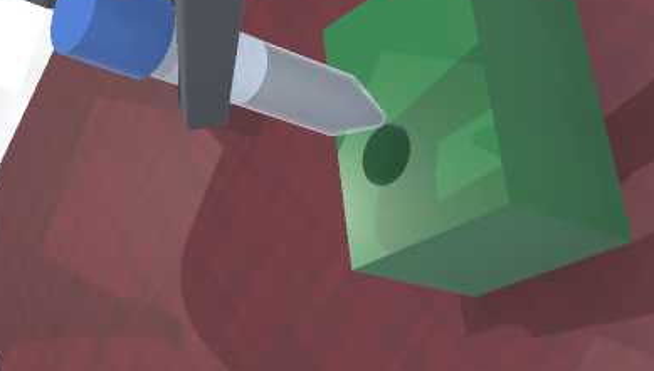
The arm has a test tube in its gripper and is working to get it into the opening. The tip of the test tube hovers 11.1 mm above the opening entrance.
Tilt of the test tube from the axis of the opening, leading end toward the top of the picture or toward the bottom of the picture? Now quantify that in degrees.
down, 1°

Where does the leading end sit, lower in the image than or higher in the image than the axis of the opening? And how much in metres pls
higher, 0.0063 m

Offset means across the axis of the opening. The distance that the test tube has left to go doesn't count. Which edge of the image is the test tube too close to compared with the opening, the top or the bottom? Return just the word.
top

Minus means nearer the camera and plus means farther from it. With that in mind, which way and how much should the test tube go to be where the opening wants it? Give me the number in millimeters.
+7.0 mm

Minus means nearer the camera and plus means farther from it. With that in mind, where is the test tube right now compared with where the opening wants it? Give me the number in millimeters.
-7.0 mm
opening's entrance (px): (385, 154)
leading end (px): (380, 119)
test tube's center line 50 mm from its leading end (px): (173, 45)
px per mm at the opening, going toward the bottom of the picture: 4.8
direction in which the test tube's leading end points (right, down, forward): [0.81, 0.21, 0.55]
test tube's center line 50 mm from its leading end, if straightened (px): (173, 49)
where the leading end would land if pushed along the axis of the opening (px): (418, 132)
